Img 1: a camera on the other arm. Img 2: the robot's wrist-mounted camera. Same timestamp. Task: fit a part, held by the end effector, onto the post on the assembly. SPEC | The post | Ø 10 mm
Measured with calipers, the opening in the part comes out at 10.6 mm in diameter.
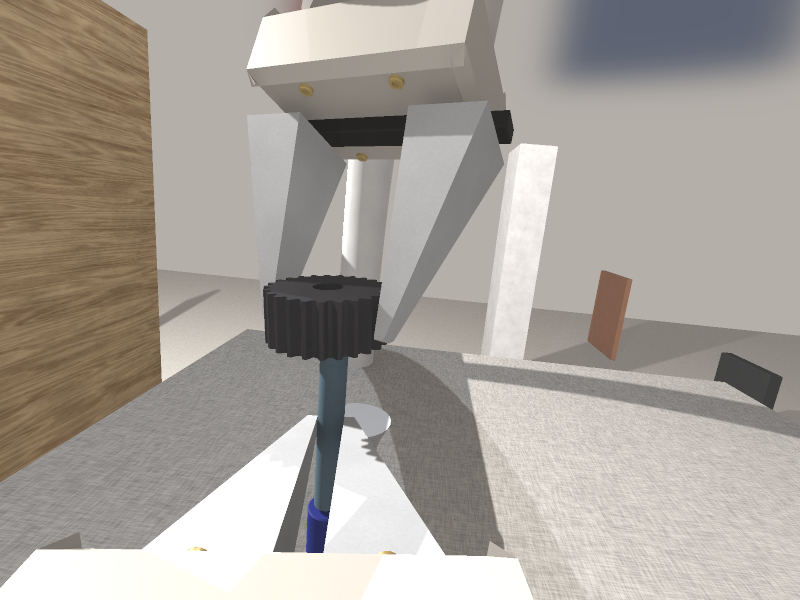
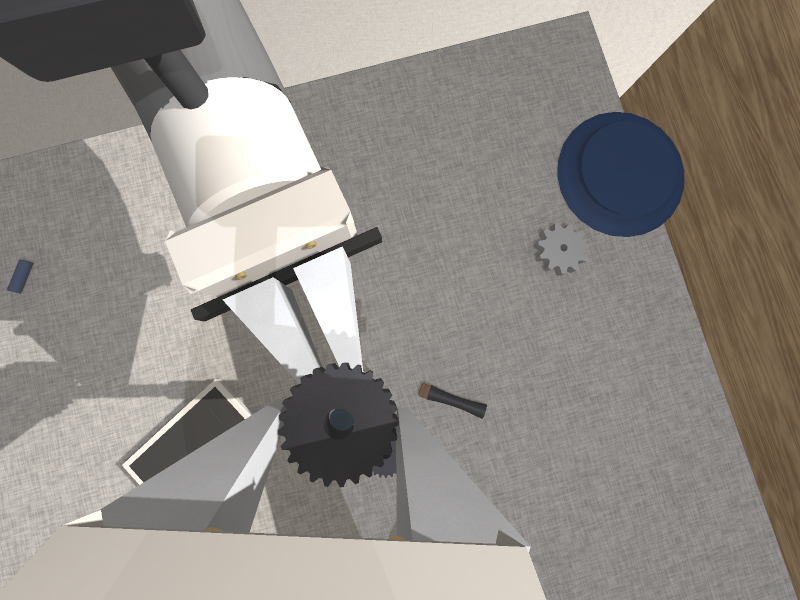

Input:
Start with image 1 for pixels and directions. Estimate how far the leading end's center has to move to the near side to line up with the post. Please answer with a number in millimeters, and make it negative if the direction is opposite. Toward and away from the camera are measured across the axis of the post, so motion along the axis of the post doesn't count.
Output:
-1.4
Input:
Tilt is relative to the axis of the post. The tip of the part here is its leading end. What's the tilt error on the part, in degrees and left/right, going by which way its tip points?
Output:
2.9° right
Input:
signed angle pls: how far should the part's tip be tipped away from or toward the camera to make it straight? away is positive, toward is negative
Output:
+1.8°
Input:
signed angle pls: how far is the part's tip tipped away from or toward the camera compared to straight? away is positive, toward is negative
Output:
-1.8°
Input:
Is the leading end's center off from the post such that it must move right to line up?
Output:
yes
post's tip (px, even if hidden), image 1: [334, 346]
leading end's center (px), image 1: [328, 337]
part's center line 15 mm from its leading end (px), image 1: [328, 295]
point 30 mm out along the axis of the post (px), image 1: [339, 263]
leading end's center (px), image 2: [342, 416]
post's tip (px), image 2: [340, 420]
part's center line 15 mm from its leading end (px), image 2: [339, 422]
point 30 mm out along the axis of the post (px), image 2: [328, 434]
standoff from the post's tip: 4.2 mm
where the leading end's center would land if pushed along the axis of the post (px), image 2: [344, 414]
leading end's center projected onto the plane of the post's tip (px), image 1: [328, 348]
